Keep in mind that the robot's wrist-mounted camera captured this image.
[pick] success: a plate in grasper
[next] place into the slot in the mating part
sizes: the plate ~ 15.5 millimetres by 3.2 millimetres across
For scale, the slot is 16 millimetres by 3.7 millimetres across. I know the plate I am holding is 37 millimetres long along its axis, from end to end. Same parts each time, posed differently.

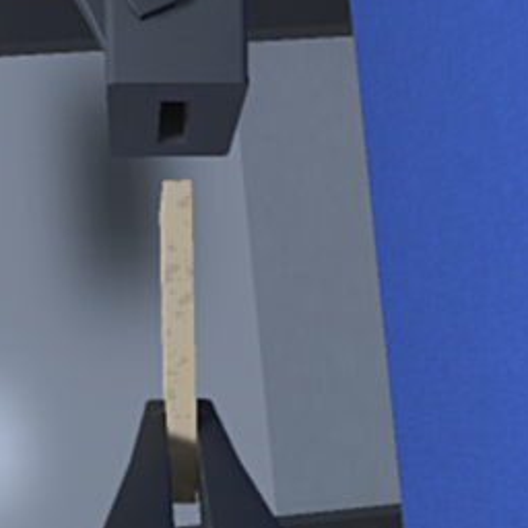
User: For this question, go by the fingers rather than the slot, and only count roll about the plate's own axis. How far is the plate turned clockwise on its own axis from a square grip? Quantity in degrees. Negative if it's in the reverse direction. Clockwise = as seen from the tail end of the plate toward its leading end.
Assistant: 0
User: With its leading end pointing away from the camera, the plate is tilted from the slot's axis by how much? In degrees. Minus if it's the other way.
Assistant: 0
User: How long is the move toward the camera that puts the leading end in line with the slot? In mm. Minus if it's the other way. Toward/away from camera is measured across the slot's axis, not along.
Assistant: 0.0
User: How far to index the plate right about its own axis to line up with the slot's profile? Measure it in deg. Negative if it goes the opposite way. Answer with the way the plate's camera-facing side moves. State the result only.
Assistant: 0
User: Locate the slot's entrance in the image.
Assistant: (173, 123)
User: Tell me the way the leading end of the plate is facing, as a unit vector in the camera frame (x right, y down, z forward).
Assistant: [-0.02, -1.00, 0.07]
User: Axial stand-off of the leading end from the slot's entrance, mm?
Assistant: 9.1 mm

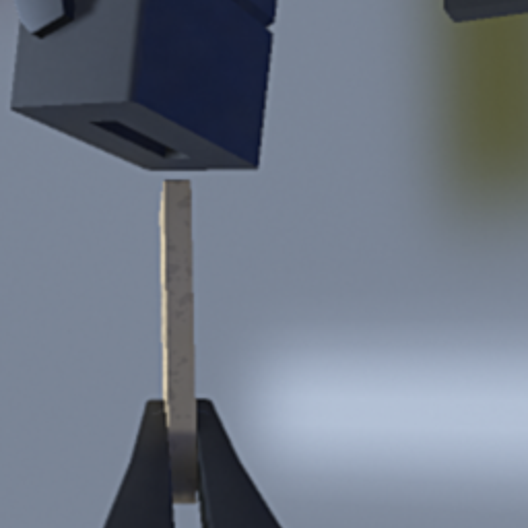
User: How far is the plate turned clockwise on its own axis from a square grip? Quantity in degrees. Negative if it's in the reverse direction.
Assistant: 0
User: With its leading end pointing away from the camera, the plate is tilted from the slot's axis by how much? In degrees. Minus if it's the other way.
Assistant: +4
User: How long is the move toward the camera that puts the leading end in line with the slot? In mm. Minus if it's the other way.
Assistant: +12.2
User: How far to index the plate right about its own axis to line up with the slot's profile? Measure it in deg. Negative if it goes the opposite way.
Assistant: -33
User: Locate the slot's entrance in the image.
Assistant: (142, 140)
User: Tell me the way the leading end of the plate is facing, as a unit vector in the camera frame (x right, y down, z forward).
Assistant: [-0.02, -1.00, 0.07]
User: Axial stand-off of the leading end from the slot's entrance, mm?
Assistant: 3.5 mm

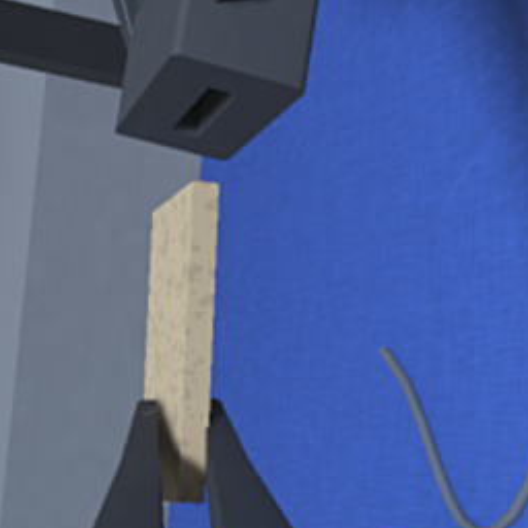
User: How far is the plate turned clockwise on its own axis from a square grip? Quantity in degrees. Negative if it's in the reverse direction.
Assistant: +16
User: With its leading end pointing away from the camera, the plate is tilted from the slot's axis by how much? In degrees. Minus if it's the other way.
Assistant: -2
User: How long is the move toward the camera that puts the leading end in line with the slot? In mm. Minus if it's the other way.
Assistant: +2.3
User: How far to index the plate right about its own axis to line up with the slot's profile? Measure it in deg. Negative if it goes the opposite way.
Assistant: -2
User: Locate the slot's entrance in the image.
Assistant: (202, 113)
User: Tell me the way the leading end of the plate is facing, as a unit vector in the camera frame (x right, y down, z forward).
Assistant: [0.05, -0.99, 0.09]
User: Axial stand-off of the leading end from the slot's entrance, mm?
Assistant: 10.1 mm

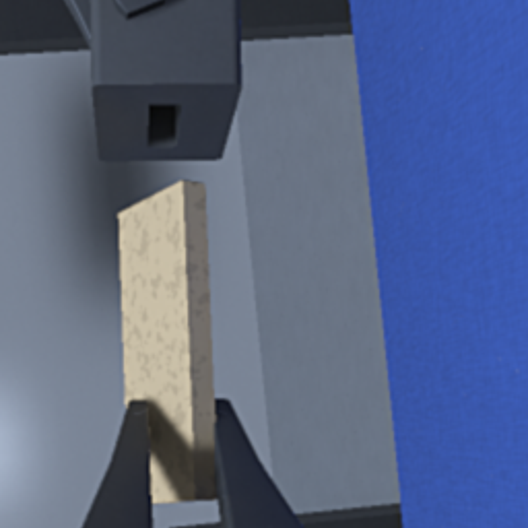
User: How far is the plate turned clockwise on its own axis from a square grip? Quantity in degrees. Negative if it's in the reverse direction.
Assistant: +29
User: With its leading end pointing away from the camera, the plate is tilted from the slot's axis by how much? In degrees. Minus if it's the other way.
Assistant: +2
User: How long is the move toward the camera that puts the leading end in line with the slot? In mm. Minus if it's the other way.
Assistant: +6.7
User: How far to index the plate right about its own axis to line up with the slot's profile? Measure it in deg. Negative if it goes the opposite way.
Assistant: -29
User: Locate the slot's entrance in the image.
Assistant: (163, 126)
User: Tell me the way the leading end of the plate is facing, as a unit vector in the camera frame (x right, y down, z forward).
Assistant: [-0.04, -0.99, 0.10]
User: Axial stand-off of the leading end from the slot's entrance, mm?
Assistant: 6.8 mm

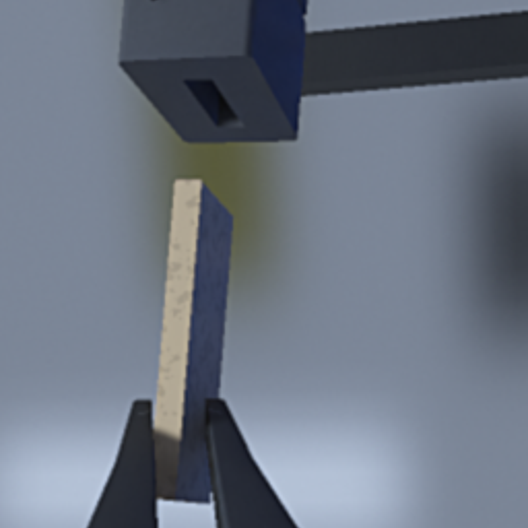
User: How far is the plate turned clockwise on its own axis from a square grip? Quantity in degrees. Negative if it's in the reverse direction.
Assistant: -19
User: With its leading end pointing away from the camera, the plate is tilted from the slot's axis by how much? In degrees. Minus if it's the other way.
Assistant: 0
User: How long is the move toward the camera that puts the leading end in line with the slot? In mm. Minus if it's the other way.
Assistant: -0.2
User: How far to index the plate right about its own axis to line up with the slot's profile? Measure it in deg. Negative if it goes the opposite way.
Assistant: 0
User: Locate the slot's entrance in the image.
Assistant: (214, 104)
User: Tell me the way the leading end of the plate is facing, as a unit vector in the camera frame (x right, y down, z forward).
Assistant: [0.08, -0.99, 0.09]
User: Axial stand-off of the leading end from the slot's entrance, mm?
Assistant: 12.0 mm

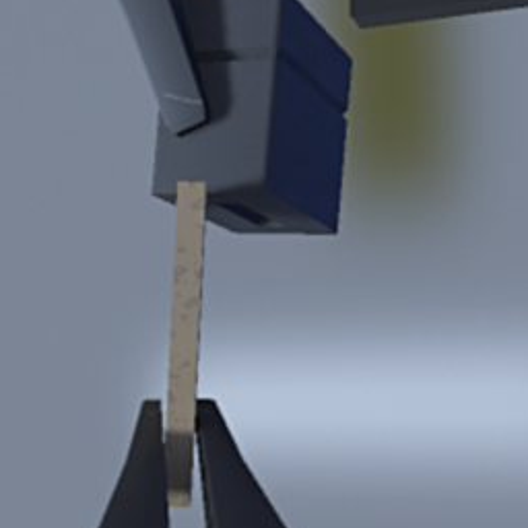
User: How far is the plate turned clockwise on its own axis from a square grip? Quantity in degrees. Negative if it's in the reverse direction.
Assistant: -4
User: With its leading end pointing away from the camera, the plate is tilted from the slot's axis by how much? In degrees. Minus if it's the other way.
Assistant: +1
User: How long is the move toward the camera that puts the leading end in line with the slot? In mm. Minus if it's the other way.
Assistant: -12.9
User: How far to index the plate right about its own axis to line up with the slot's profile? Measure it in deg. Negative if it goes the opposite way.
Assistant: -24
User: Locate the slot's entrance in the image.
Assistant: (250, 215)
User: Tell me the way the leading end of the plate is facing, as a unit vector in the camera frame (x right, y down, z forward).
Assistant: [0.05, -1.00, 0.02]
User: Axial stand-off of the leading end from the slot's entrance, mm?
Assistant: 0.3 mm
